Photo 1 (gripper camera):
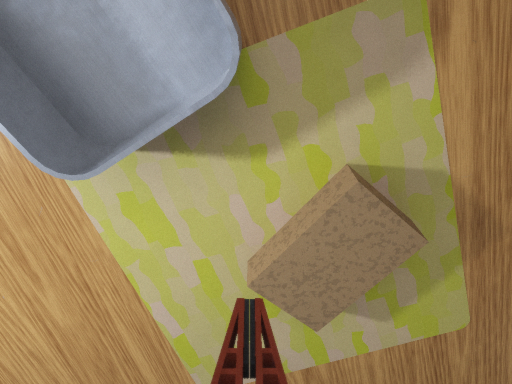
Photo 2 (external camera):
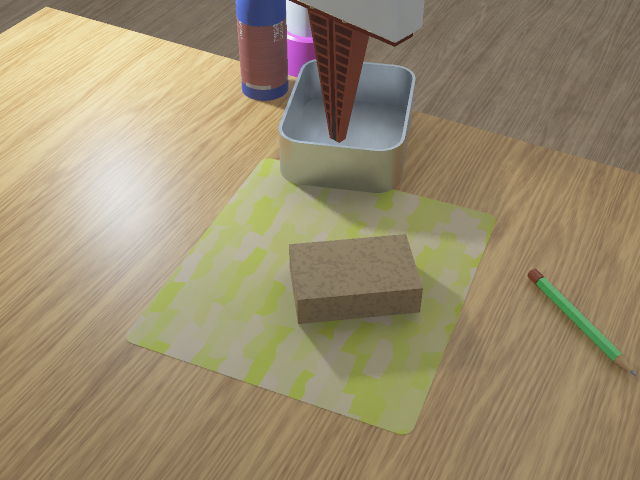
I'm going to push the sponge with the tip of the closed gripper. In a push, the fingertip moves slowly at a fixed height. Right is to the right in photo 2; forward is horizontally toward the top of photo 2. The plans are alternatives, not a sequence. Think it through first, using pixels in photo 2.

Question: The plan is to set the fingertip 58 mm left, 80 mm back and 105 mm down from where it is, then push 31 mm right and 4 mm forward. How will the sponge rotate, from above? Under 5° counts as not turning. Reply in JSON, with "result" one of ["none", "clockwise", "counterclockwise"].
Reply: Center of mass: (353, 277)
Path: (271, 289) to (306, 286)
The line of the push goes through the center of mass.
That leaves almost no lever to turn it.
Answer: {"result": "none"}

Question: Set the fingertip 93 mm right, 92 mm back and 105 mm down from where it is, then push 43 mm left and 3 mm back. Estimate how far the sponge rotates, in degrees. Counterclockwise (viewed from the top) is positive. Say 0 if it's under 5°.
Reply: Center of mass: (353, 277)
Path: (444, 299) to (394, 301)
Looking along the push, its line passes 26 mm left of the center of mass.
Pushing on the left turns it clockwise.
Answer: -11

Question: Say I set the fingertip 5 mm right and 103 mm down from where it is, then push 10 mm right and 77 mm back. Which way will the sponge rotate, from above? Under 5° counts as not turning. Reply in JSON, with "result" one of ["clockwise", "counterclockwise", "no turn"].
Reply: Center of mass: (353, 277)
Path: (341, 227) to (354, 285)
The line of the push goes through the center of mass.
That leaves almost no lever to turn it.
Answer: {"result": "no turn"}
